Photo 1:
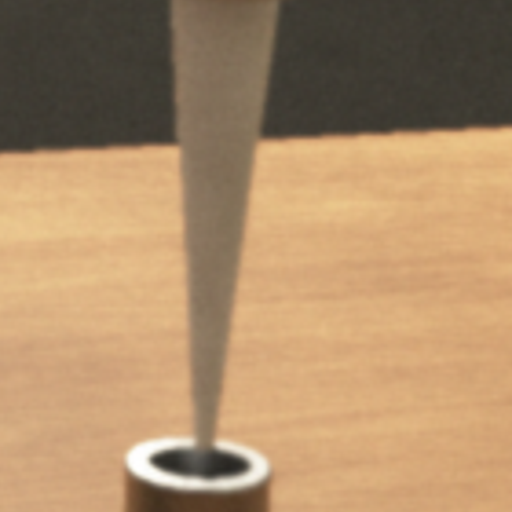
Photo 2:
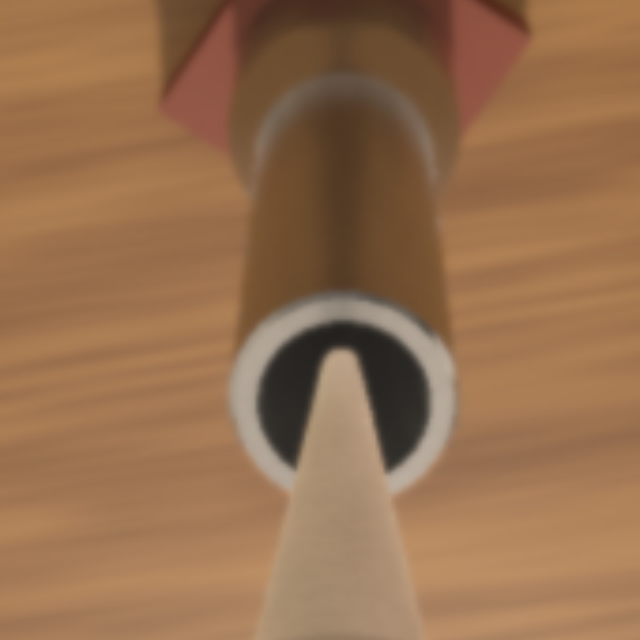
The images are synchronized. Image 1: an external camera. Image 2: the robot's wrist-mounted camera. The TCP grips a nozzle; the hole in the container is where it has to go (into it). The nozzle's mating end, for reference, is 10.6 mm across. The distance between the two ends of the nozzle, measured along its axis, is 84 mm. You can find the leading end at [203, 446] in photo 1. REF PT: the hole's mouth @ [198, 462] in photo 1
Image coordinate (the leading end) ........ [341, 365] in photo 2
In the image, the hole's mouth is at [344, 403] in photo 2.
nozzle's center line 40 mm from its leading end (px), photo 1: [221, 59]
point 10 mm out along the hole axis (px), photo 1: [203, 368]
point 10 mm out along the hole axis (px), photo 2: [343, 473]
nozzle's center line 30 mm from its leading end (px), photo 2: [340, 607]
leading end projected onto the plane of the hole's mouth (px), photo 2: [341, 345]
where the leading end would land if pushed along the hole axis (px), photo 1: [202, 476]
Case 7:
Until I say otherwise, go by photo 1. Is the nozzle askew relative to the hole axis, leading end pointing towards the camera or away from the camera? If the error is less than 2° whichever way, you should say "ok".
ok
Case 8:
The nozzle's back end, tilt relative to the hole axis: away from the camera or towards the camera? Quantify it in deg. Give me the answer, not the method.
0°
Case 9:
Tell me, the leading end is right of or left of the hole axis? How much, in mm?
right, 0.4 mm
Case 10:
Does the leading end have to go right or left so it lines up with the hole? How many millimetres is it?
left, 0.4 mm
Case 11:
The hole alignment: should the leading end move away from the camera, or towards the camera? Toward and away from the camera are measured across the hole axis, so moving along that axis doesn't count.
away
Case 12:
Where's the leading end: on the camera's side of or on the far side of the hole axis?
camera's side
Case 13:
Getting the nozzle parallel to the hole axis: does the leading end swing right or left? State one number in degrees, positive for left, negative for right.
0
